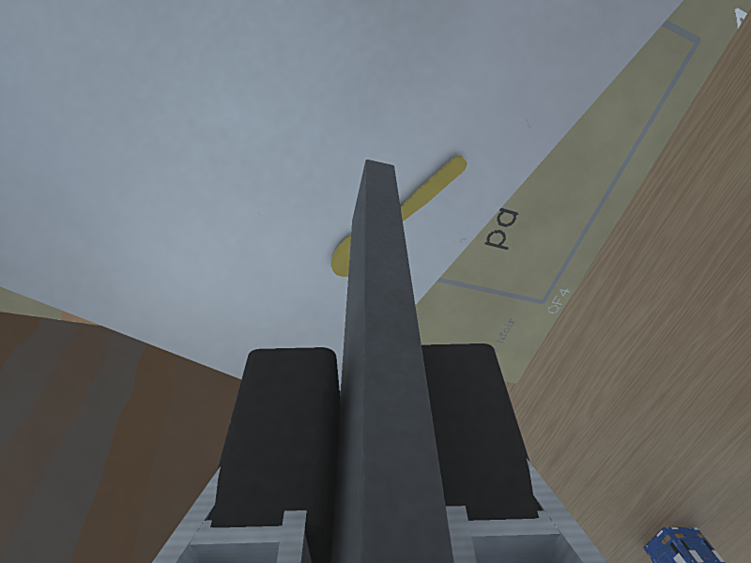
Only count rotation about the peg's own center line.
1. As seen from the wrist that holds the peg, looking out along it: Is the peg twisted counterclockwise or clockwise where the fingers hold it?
Clockwise
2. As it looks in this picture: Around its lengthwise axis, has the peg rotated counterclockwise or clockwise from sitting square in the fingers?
Clockwise
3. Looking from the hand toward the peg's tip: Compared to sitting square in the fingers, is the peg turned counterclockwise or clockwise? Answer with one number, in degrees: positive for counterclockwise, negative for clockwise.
-14
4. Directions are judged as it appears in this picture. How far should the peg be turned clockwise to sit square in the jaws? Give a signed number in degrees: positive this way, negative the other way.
-14
